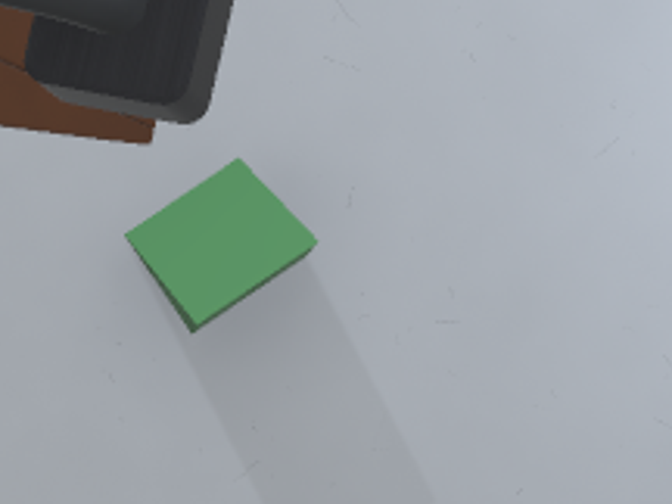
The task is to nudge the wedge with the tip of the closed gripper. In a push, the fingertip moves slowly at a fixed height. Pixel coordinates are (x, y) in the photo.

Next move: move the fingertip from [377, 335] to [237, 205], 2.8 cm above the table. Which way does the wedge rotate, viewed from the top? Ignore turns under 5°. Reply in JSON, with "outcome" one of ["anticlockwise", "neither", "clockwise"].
{"outcome": "anticlockwise"}
